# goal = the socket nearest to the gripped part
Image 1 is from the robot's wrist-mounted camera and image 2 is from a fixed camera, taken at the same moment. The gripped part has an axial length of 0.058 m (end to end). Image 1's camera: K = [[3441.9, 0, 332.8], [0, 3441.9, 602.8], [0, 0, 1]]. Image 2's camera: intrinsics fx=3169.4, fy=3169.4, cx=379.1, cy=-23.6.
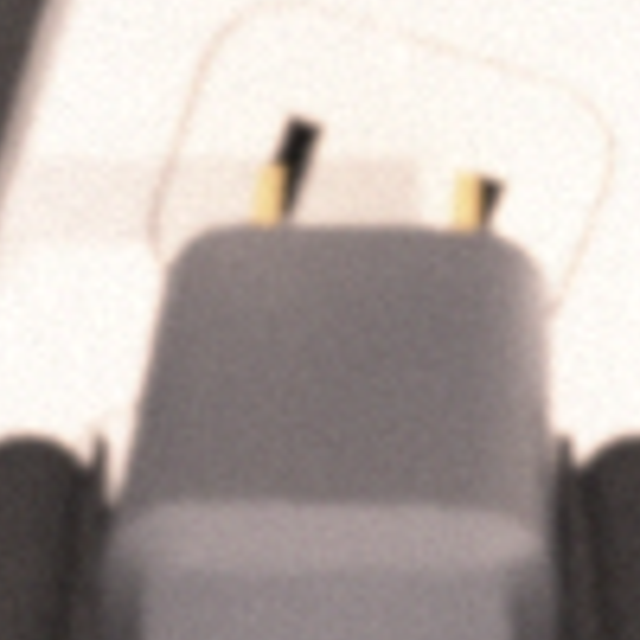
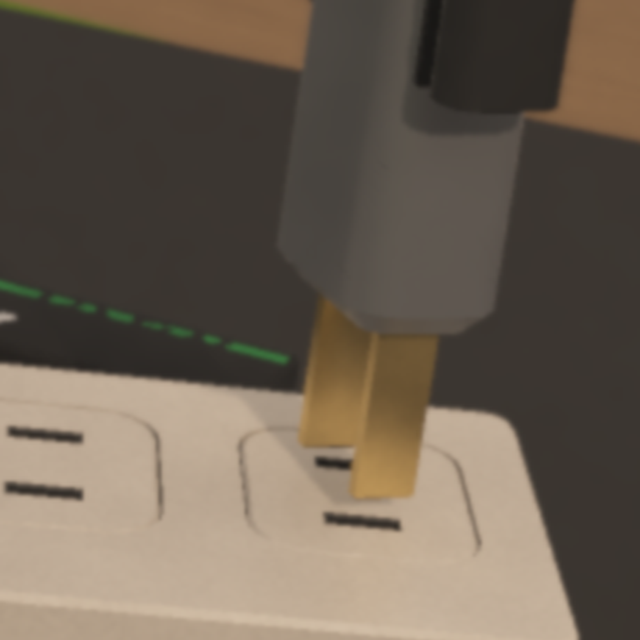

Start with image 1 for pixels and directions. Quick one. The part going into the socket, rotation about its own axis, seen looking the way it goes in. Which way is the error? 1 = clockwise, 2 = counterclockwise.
2
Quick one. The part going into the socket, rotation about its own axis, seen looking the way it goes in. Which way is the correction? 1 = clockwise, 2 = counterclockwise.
1
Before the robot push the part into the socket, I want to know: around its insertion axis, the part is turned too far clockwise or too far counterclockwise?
Too far counterclockwise
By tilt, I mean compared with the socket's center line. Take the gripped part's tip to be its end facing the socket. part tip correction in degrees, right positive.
-3
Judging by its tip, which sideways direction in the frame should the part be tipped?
Left
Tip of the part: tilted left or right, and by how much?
Right by 3°
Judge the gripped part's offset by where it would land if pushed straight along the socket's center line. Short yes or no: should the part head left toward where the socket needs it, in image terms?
No
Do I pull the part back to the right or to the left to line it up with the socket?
right
